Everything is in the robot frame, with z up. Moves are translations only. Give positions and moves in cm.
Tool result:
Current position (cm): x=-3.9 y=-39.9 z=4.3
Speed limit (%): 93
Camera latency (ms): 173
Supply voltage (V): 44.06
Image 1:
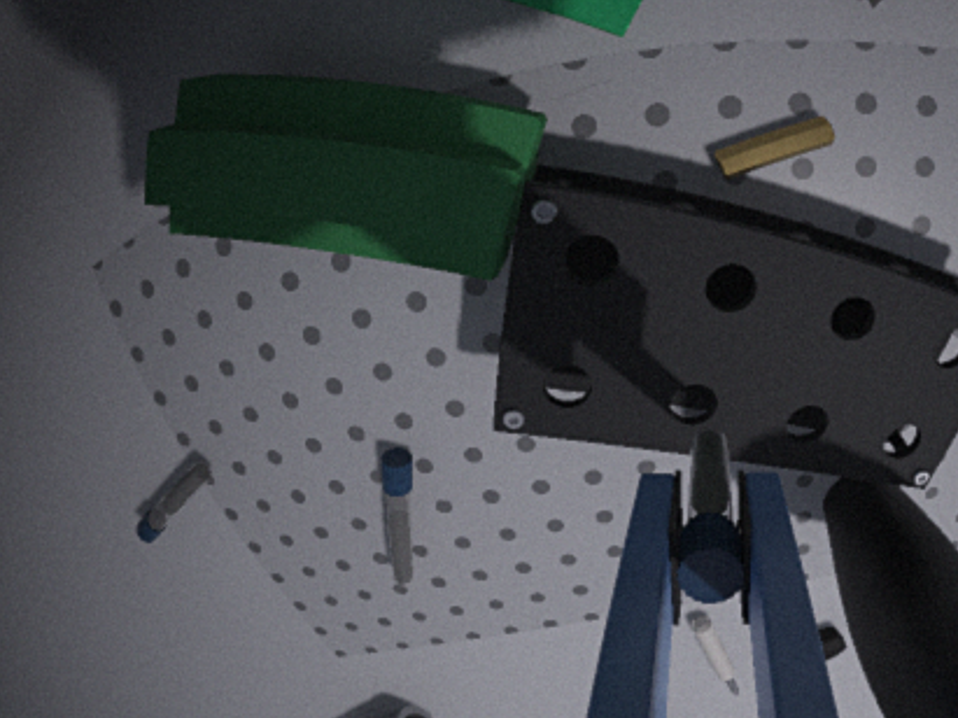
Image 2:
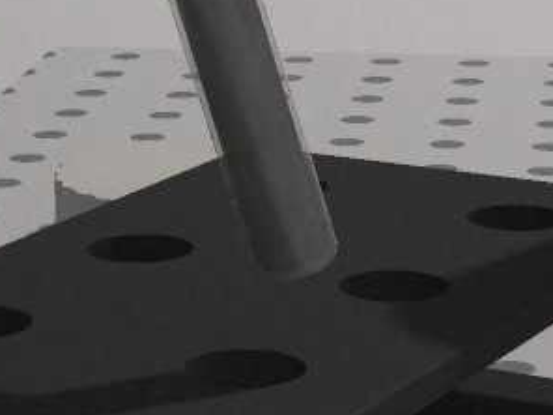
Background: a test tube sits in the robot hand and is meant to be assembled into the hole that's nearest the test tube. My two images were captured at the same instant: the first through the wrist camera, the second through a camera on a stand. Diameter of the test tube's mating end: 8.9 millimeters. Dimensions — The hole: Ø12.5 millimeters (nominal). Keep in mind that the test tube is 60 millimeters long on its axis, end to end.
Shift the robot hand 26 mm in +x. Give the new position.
x=-1.3 y=-39.9 z=4.3
